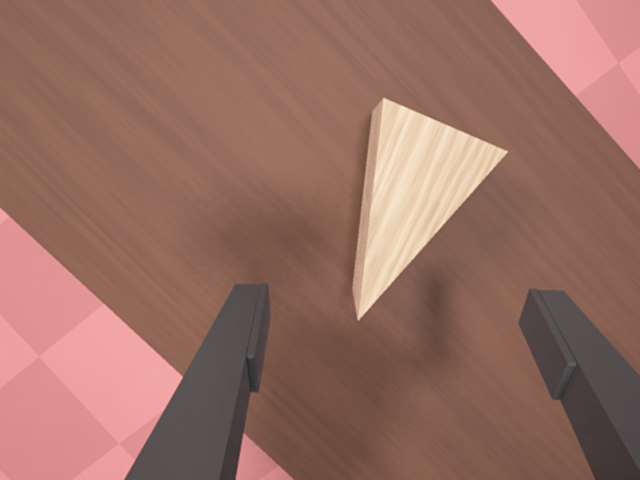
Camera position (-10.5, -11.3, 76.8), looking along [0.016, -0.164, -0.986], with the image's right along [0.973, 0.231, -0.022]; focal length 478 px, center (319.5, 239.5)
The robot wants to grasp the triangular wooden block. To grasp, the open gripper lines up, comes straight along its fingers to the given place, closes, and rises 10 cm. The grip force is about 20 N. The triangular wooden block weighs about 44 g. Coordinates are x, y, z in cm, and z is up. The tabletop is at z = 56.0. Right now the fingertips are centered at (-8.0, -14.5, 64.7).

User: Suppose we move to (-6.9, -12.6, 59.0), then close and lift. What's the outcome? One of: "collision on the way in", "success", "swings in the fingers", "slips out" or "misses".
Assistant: success

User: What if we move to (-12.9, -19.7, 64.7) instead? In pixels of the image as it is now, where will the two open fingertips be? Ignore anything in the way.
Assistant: (59, 433) and (295, 439)

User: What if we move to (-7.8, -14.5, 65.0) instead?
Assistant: (274, 304) and (533, 310)

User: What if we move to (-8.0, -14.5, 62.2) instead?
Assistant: (280, 276) and (490, 281)
